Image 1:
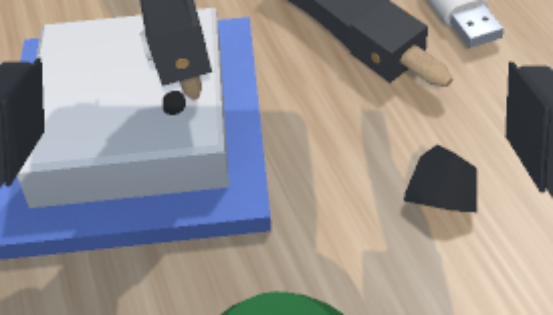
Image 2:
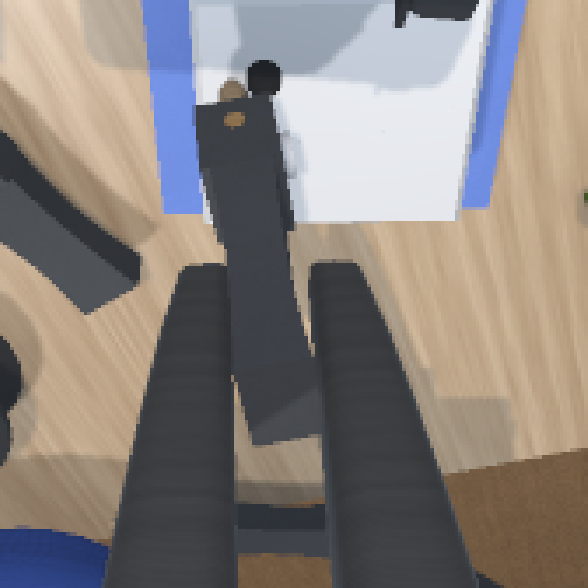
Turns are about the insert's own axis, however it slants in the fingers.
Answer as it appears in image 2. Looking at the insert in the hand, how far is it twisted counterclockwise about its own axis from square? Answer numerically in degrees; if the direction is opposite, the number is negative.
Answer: 9
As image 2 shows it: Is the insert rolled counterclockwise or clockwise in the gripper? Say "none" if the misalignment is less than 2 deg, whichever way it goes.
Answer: Counterclockwise
